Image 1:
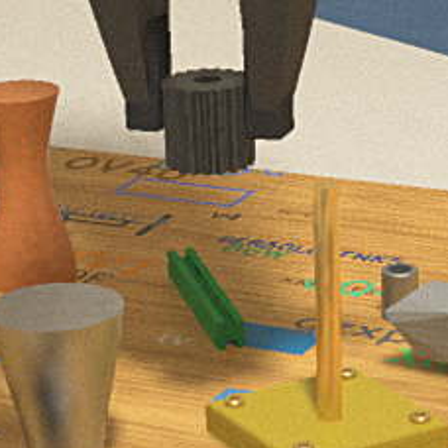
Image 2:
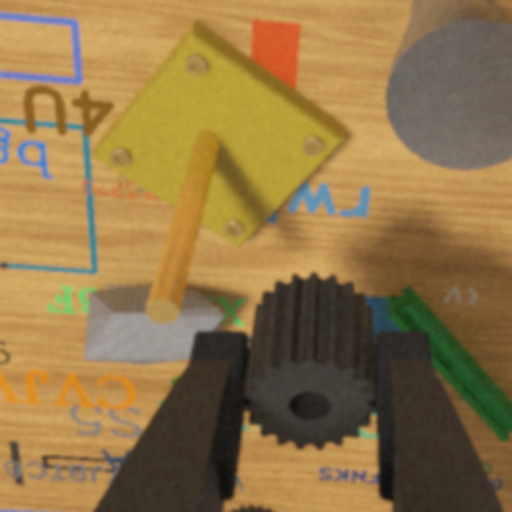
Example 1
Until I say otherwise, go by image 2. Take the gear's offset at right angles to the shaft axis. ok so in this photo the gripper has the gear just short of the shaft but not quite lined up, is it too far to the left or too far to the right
too far to the right
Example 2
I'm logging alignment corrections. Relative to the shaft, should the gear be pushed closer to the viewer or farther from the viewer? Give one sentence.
It should be pushed farther from the viewer.
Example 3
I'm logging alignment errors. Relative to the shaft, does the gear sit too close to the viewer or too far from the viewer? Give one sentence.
It sits too close to the viewer.
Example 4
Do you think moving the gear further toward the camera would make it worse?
Yes
